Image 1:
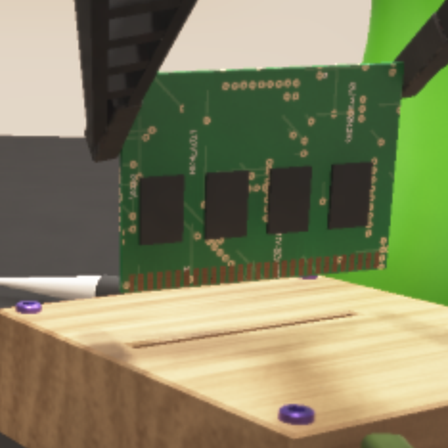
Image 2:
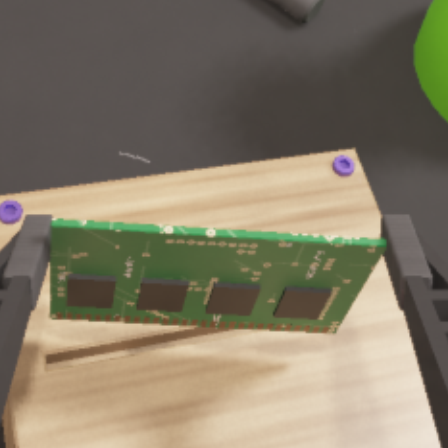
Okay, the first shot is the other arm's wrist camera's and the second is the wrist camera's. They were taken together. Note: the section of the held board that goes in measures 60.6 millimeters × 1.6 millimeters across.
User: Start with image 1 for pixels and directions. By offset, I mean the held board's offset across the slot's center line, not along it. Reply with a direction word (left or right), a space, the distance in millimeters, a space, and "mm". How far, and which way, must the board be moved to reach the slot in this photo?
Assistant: left 0.7 mm
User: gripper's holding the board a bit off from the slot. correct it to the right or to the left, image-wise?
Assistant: to the left
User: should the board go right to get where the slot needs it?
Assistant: no
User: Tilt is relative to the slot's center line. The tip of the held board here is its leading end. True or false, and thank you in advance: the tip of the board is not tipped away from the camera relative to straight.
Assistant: False
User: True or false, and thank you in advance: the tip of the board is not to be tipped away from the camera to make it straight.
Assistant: True
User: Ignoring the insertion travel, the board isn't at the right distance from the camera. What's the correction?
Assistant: Move it farther from the camera.
